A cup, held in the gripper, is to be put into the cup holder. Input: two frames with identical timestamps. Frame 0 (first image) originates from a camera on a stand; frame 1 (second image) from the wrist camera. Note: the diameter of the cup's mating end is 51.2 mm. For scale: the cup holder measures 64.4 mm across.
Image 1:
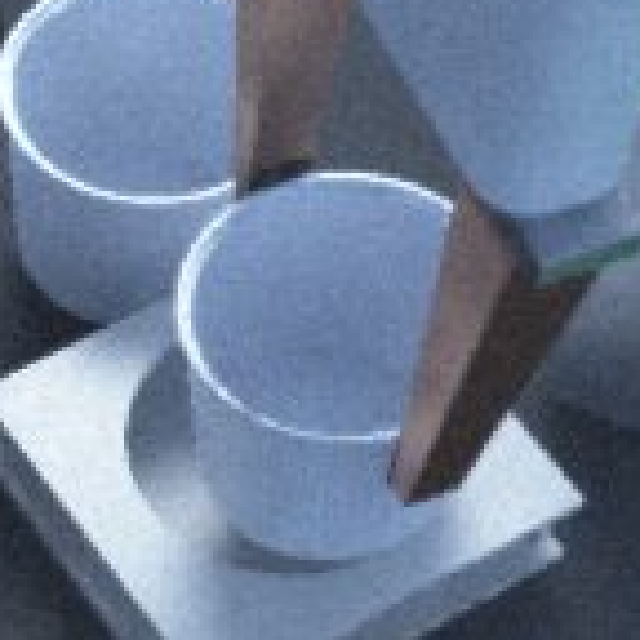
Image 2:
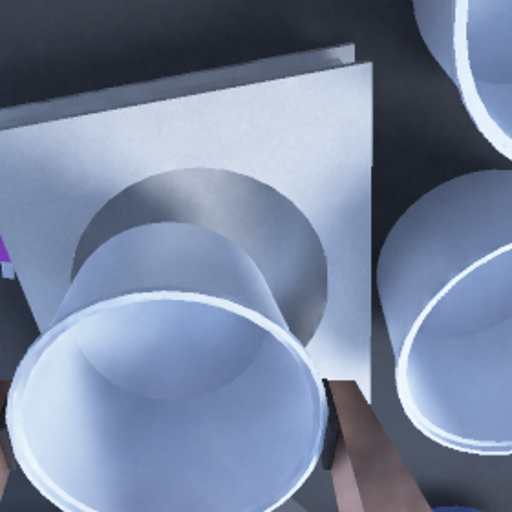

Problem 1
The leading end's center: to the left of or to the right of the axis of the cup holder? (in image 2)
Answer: Left

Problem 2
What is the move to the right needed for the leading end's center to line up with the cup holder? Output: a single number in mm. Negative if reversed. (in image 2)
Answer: +7

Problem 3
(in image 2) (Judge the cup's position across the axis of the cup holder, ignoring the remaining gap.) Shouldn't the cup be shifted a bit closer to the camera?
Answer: Yes

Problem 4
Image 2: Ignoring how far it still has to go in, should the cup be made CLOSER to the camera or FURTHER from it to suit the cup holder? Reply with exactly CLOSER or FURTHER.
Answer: CLOSER

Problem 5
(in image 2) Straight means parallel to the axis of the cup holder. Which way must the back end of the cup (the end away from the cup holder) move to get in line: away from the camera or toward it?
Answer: Away from the camera

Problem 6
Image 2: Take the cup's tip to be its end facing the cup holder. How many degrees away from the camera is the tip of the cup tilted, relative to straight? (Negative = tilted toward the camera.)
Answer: 3.1°
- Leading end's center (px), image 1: (325, 453)
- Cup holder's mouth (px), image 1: (283, 440)
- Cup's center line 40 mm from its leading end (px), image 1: (342, 321)
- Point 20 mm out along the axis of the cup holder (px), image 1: (296, 377)
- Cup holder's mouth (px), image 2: (200, 296)
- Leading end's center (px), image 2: (170, 320)
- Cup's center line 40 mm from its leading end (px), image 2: (169, 419)
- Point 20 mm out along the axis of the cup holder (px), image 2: (200, 342)
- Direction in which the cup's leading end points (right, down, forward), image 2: [-0.04, -0.59, 0.80]
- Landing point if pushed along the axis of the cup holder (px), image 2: (171, 314)
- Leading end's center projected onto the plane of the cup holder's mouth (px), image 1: (323, 460)
